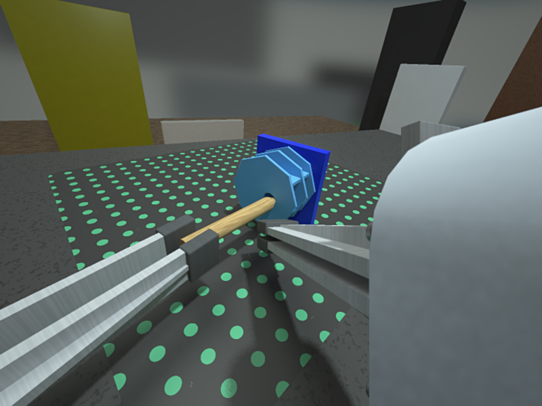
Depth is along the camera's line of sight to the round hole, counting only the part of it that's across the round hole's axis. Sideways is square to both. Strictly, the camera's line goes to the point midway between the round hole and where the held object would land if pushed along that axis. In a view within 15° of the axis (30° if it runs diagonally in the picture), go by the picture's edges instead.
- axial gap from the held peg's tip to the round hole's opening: 0.3 mm

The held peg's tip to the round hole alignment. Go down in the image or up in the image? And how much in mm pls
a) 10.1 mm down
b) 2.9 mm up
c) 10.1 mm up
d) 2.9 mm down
b

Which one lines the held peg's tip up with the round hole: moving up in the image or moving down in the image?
up
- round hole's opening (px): [269, 199]
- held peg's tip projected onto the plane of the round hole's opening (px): [273, 200]
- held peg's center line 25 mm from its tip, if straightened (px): [255, 212]

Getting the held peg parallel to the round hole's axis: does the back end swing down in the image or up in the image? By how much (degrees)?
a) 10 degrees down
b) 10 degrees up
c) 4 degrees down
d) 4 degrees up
c

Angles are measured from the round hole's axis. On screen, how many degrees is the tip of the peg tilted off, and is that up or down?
4°, down

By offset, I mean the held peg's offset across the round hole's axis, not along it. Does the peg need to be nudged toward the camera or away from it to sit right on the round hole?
Away from it

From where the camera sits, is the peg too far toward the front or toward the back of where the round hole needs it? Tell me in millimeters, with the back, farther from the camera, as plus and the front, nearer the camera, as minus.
-3.3 mm
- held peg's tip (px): [272, 200]
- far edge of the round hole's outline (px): [264, 202]
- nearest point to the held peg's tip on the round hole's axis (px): [268, 199]
